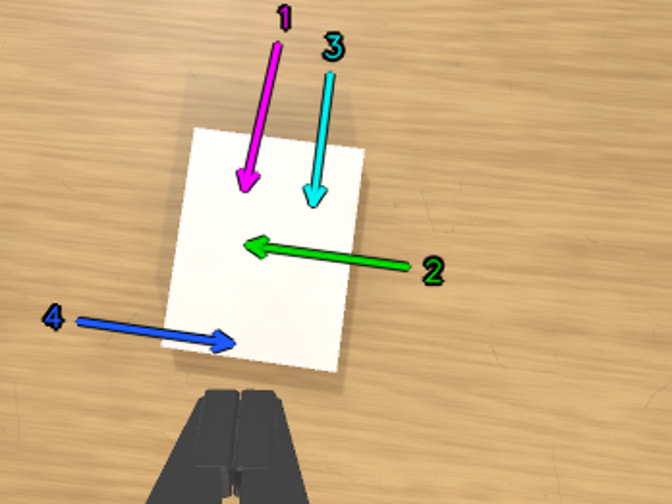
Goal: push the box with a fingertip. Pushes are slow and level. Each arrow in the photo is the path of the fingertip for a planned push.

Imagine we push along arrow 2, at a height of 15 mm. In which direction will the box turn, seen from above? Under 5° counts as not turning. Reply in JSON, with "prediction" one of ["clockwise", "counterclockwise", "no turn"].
{"prediction": "no turn"}
